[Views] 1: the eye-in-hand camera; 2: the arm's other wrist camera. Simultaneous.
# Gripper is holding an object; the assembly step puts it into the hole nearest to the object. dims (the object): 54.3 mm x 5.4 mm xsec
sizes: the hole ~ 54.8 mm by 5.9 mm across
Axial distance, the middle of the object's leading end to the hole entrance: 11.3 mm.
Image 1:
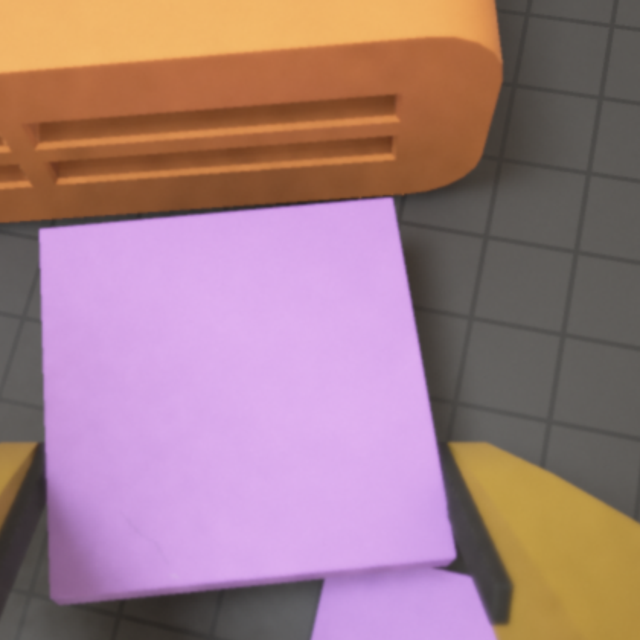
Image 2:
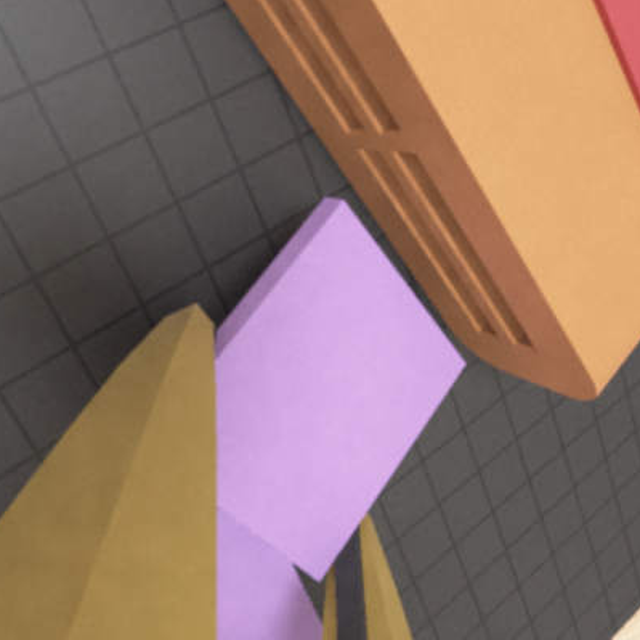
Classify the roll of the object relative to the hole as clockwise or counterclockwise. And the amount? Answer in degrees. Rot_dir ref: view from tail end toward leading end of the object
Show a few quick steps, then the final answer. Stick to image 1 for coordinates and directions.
Across its leading end, its midline runs from [43, 237] to [389, 206]
Matched to the hole, that would run from [47, 245] to [391, 197]
So it's rolled about 5° clockwise
Final answer: 5° clockwise

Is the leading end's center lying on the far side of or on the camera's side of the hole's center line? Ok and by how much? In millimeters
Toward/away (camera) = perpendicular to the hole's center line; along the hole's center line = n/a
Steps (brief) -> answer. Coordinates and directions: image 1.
Image 1: leading end at [217, 221], hole at [220, 160]
Image 2: leading end at [402, 286], hole at [433, 251]
Let g be the gap along the axis, d the offset away from image 1's camera, and s the offset to the right in image 1
s ≈ -0.7 mm
In image 1 it looks 9.2 mm out along the axis: 0.86 g + 0.5 d = 9.2
In image 2 it looks 0.1 mm across the axis (right is positive): -0.66 d + 0.75 s = 0.1
Solving: g = 11.2 mm, d = -0.9 mm
Final answer: 0.9 mm to the camera's side

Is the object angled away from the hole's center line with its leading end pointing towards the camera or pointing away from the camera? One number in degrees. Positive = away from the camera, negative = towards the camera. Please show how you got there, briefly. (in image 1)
Leading end at [217, 221]
50 mm back along its center line: [249, 536]
If it were straight, that would be at [225, 542]
The difference has a component of 3.6 px towards the camera
At about 1.01 px/mm, that's 3.6 / 1.01 = 3.6 mm
Its tail end leans asin(3.6 / 50) = 4° that way, so its leading end points away from the camera
Final answer: 4

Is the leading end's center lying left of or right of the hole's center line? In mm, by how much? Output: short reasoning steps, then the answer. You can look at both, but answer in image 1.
Leading end at [217, 221], hole at [220, 160]
Gap along the axis ≈ 11.3 mm
Pushed straight in, it lands at [215, 157]
Its miss has a component of 4.6 px left
Scale that way ≈ 6.26 px/mm
Offset = 4.6 / 6.26 = 0.7 mm
Final answer: 0.7 mm left

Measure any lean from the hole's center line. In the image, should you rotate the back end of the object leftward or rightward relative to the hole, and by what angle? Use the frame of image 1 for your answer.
Leftward, 4°

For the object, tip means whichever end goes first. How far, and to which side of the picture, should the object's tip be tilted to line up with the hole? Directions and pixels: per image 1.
4° to the right
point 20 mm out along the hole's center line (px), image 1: [223, 276]
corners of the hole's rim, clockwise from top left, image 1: [47, 164], [393, 137], [391, 157], [58, 182]
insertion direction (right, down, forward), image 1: [-0.03, -0.96, 0.28]
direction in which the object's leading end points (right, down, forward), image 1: [-0.10, -0.93, 0.35]
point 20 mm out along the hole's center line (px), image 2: [373, 317]
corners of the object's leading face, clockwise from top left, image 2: [325, 196], [343, 199], [466, 363], [448, 356]
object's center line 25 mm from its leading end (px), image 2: [331, 382]
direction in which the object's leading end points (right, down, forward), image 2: [0.60, -0.75, 0.28]
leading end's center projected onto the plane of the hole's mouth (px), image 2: [435, 249]

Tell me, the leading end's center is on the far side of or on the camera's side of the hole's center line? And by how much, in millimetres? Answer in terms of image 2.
1.2 mm to the camera's side

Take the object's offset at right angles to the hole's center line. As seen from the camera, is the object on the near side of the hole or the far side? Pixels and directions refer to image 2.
near
